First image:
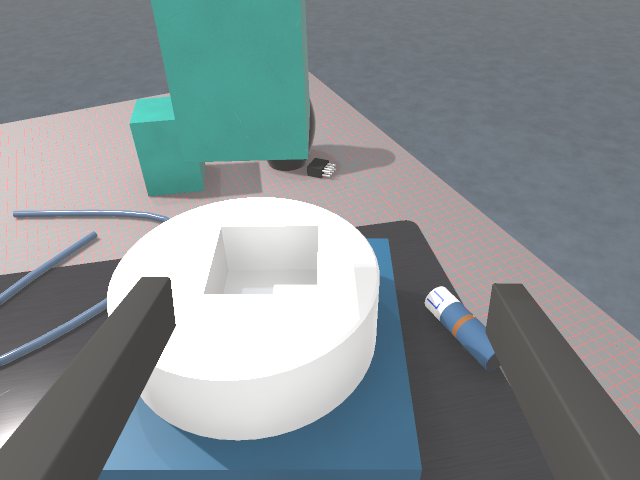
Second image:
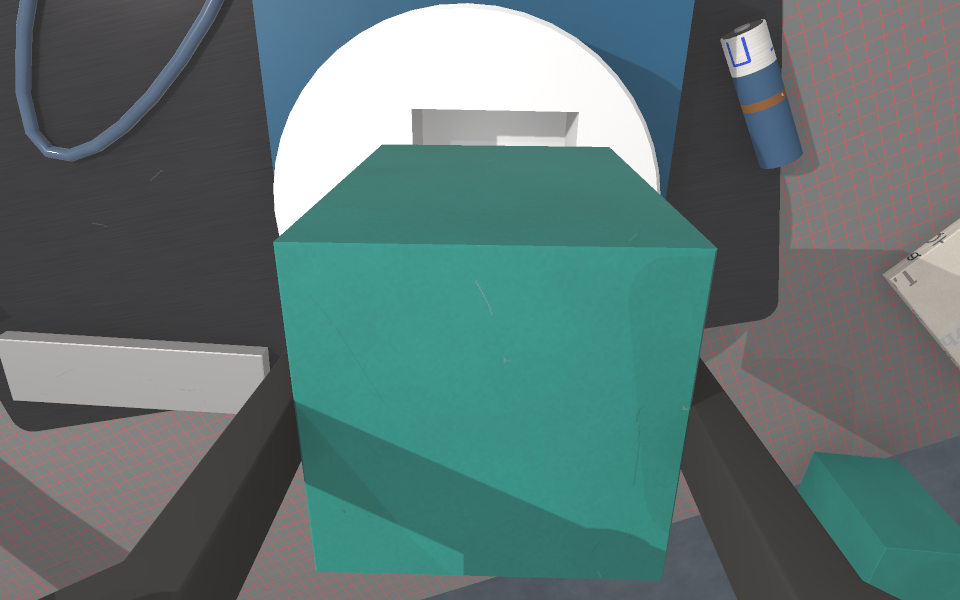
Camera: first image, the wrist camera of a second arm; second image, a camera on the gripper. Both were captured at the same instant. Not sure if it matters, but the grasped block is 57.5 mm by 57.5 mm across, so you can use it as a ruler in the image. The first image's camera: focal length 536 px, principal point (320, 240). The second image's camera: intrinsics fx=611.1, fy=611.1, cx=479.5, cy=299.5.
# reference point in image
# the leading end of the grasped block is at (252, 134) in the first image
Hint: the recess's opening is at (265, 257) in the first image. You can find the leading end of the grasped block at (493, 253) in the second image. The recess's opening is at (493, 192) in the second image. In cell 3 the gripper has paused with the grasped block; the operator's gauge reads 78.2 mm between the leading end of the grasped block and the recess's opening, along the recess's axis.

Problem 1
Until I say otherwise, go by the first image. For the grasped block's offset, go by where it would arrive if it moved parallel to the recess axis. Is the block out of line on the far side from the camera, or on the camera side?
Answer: On the far side from the camera, 3.4 mm.

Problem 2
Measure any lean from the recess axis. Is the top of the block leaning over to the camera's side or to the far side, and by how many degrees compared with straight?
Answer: To the far side, 2 degrees.

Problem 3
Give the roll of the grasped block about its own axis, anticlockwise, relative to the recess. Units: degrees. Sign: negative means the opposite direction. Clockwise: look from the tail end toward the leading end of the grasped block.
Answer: 1
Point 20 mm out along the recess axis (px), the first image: (262, 230)
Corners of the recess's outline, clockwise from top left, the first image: (221, 227), (318, 225), (316, 293), (203, 294)
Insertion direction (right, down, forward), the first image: [0.02, 0.79, 0.61]
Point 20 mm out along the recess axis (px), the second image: (493, 206)
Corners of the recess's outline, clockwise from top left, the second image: (411, 108), (578, 112), (566, 268), (415, 264)
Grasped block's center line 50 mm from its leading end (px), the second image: (492, 334)
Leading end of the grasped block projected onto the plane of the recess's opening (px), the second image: (493, 183)
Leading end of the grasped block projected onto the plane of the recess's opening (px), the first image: (265, 253)
